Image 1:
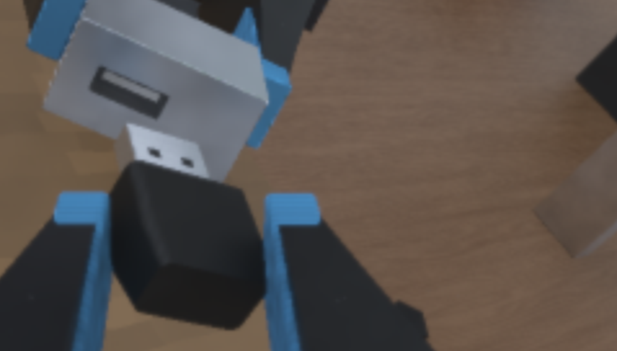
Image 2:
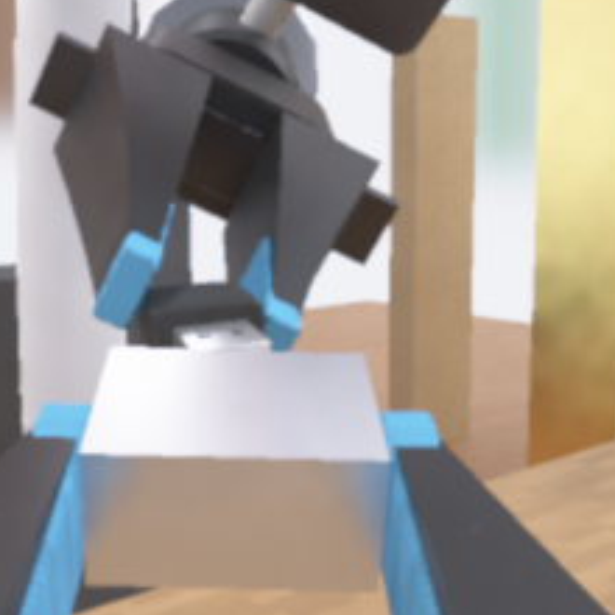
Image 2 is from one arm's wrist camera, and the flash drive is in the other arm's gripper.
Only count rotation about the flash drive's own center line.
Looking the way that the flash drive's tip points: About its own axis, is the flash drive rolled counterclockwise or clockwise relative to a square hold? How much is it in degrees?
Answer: clockwise, 29.0 degrees

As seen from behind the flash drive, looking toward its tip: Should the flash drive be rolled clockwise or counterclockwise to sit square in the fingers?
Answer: counterclockwise

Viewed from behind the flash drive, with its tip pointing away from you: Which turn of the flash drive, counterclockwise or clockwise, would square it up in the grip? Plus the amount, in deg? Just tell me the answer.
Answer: counterclockwise, 29.0 degrees

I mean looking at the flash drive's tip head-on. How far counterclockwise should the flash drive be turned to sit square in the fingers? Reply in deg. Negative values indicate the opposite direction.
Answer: -29.0
